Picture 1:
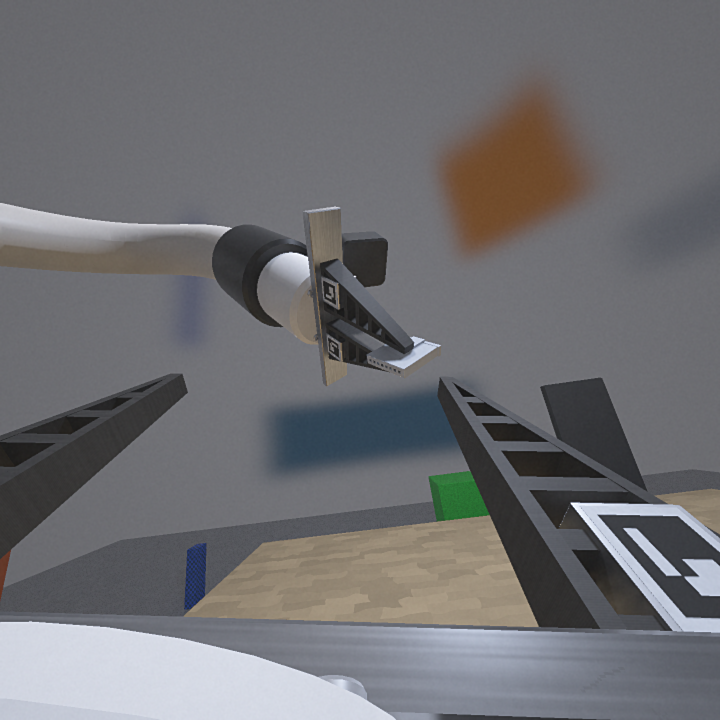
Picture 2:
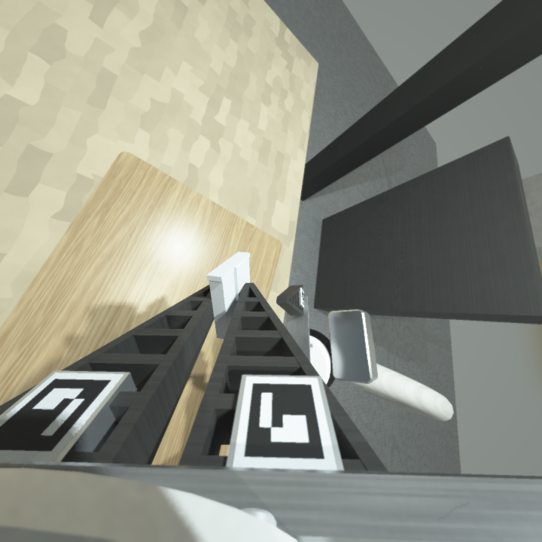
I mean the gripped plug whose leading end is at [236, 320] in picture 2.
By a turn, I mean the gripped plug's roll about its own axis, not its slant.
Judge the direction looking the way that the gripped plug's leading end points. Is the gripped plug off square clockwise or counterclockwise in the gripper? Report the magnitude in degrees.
Clockwise, 13 deg
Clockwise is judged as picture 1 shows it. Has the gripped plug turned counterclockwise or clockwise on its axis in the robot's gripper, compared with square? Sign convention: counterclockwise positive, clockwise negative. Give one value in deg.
13
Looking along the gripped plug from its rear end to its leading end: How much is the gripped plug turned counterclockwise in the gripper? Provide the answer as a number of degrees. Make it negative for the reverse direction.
-13
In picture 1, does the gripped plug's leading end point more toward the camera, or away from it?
Toward
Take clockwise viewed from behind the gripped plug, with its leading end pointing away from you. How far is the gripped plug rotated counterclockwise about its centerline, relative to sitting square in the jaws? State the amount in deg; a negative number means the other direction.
-13
